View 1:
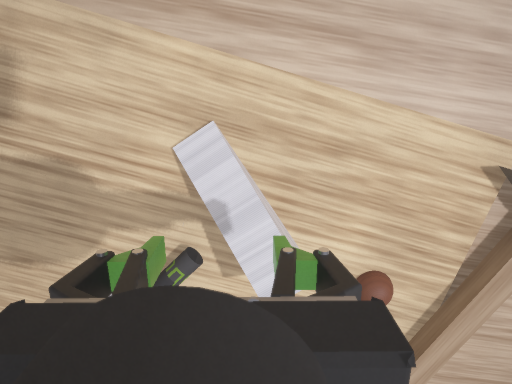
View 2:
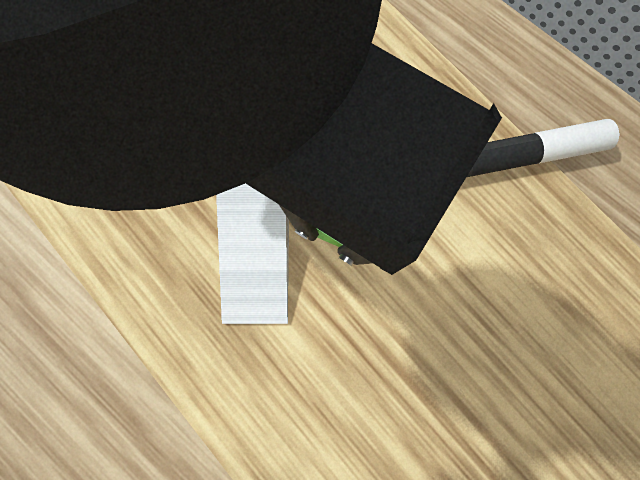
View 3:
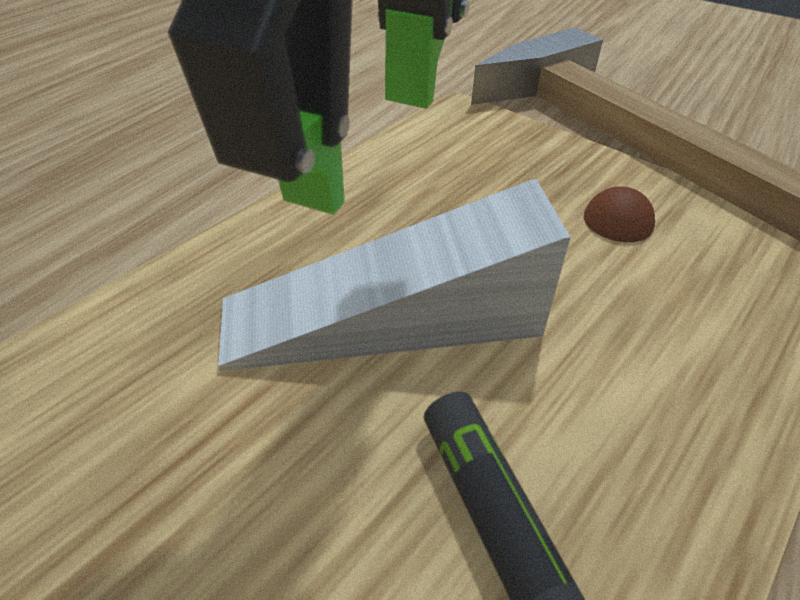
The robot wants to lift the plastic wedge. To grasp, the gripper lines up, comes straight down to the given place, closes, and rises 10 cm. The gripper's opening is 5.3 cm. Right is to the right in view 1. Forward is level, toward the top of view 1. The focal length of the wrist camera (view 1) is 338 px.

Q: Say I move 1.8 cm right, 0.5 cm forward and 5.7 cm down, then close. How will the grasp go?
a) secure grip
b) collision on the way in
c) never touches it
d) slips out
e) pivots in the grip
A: b

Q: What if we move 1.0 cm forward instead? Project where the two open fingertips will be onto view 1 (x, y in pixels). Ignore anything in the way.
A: (163, 230) and (273, 229)

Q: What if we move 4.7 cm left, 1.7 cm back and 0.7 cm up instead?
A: (67, 287) and (176, 286)

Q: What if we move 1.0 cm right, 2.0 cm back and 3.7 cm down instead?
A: (198, 252) and (285, 251)

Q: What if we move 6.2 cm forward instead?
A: (154, 120) and (275, 120)
